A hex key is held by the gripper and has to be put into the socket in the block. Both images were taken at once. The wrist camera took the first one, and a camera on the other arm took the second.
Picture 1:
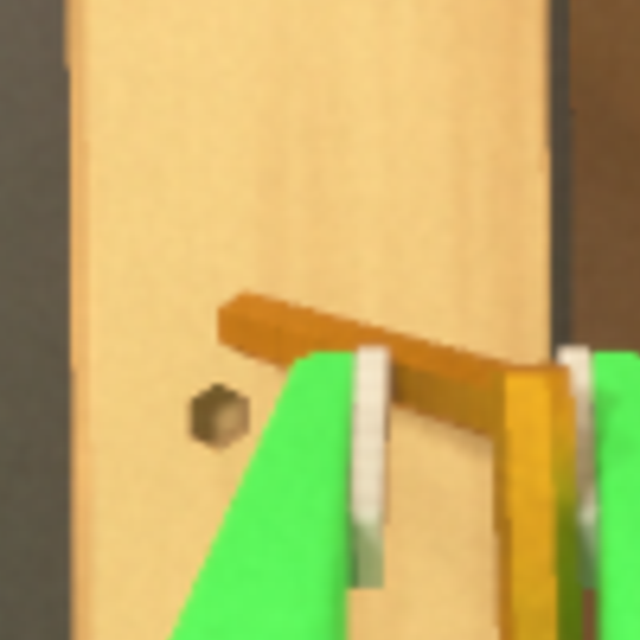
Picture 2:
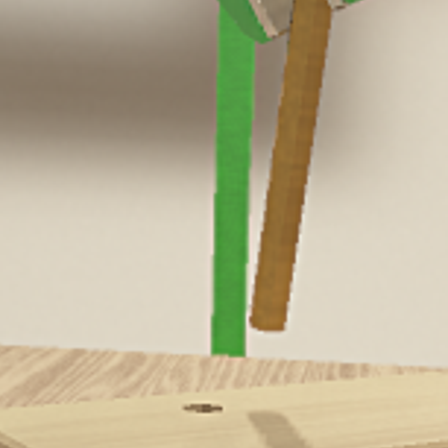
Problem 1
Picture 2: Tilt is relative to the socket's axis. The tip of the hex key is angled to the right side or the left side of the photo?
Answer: It is angled to the left side.
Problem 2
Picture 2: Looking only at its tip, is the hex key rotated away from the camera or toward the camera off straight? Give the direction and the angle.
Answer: Away from the camera, 9°
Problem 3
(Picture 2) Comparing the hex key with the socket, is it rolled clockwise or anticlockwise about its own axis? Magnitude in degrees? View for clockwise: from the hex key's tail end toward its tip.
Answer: 1° anticlockwise
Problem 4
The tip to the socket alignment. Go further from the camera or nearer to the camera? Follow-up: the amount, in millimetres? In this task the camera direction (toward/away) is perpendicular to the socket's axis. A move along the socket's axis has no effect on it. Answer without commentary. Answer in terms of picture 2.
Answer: 3.1 mm nearer
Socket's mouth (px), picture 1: (218, 417)
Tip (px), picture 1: (243, 323)
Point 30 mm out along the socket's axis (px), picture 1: (277, 485)
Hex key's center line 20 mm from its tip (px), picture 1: (348, 355)
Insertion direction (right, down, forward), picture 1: [-0.20, 0.02, 0.98]
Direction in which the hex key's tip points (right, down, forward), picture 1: [-0.38, 0.02, 0.92]
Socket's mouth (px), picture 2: (202, 408)
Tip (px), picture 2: (266, 327)
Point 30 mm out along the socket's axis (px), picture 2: (209, 118)
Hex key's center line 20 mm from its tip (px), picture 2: (293, 142)
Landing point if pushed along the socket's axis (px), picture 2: (263, 404)
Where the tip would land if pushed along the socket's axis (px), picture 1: (228, 310)
